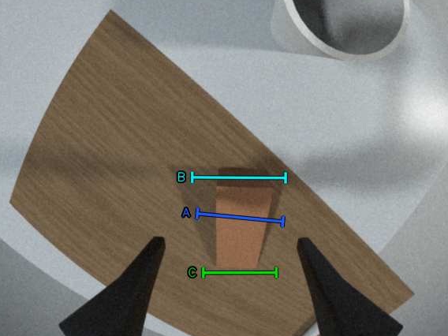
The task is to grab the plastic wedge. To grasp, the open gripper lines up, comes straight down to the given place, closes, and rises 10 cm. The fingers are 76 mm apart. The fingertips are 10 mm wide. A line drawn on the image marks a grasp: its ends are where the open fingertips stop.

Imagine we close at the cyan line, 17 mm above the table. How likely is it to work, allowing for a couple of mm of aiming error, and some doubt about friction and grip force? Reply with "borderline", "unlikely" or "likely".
likely
